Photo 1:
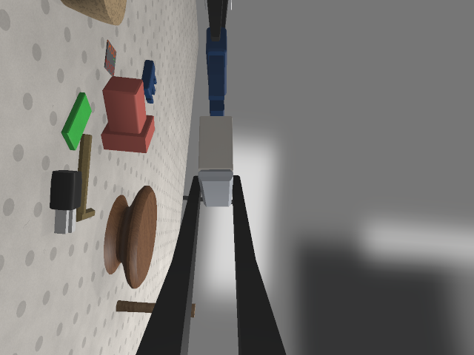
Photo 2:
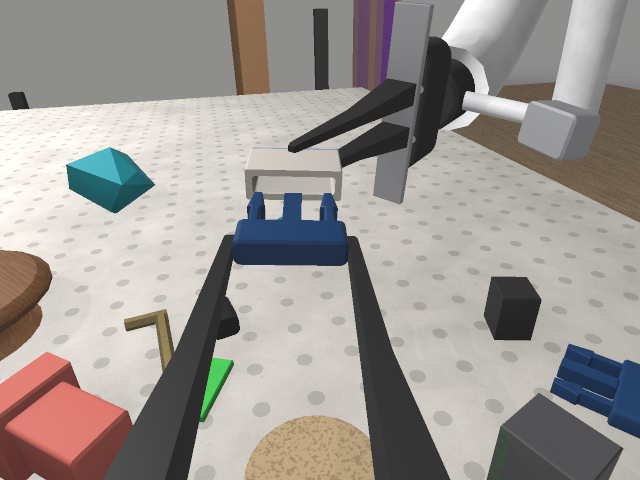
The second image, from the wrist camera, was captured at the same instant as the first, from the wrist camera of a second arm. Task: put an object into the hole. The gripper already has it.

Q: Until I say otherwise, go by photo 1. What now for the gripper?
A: It's lined up and straight, so slide it straight in.
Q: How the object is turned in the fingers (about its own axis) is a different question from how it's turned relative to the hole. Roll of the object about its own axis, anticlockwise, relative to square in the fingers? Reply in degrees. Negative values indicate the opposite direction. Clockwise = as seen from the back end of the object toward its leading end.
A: 0
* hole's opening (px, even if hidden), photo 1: [216, 138]
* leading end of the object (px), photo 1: [217, 114]
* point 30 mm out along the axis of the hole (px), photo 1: [217, 89]
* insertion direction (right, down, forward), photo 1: [0.02, 0.94, -0.35]
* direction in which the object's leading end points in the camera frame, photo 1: [0.02, 0.94, -0.35]
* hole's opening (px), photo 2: [293, 185]
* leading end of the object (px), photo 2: [293, 200]
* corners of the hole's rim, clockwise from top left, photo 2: [251, 175], [335, 177], [334, 195], [252, 193]
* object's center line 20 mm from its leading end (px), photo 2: [292, 224]
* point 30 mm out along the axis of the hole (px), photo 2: [292, 218]
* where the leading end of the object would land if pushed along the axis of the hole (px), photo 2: [293, 185]
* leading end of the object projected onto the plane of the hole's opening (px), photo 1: [216, 138]
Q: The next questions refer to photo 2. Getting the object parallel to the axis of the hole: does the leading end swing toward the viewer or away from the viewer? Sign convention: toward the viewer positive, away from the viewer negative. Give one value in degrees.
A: 0
